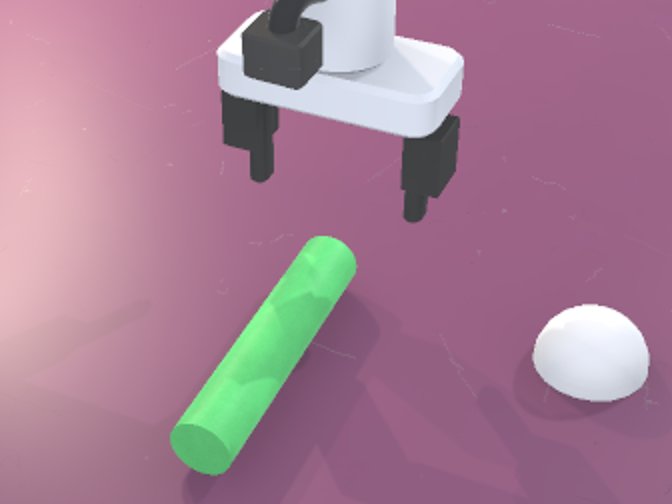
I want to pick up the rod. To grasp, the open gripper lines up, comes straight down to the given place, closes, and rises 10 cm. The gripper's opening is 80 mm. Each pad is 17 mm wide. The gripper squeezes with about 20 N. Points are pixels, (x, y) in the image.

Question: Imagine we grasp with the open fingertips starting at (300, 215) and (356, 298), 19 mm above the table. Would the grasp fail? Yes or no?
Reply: Yes
